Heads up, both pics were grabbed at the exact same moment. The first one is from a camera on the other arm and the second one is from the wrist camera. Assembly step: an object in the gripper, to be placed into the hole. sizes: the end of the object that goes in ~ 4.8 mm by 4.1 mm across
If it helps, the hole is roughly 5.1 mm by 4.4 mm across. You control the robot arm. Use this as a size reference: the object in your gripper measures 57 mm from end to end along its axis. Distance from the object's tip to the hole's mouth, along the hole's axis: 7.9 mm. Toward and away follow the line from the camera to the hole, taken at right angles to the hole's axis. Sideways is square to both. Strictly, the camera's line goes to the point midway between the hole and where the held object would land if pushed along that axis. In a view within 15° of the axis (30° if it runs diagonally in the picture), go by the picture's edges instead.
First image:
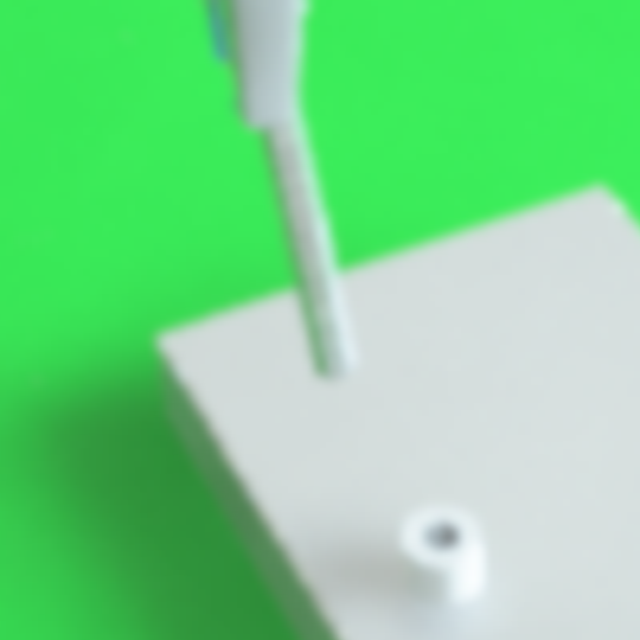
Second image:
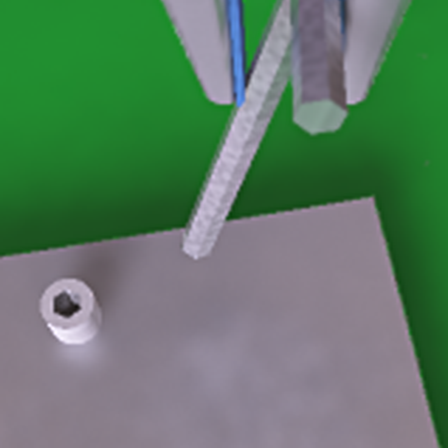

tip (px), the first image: (336, 372)
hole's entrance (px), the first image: (441, 536)
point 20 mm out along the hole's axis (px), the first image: (437, 407)
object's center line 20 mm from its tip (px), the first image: (300, 215)
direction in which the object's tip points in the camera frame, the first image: [0.18, 0.86, 0.47]
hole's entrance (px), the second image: (66, 303)
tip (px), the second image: (195, 246)
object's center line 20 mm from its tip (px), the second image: (228, 169)
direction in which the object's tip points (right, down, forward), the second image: [-0.30, 0.56, 0.77]
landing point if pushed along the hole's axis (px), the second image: (200, 268)
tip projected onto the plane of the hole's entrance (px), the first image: (340, 421)
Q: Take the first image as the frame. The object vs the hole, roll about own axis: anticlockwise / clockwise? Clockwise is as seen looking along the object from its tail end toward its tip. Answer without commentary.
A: clockwise
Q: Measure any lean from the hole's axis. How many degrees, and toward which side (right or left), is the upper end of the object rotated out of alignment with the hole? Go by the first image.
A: 8° to the left
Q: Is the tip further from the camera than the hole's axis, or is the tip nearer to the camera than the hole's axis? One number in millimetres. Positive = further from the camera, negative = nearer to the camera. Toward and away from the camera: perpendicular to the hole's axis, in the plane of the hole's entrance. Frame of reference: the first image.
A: 18.9
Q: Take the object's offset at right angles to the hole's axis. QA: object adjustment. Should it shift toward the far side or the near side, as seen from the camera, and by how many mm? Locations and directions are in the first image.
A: Near side, 18.9 mm
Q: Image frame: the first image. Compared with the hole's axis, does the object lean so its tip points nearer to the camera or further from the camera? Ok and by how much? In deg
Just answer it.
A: 16 deg nearer
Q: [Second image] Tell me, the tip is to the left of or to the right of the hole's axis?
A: right
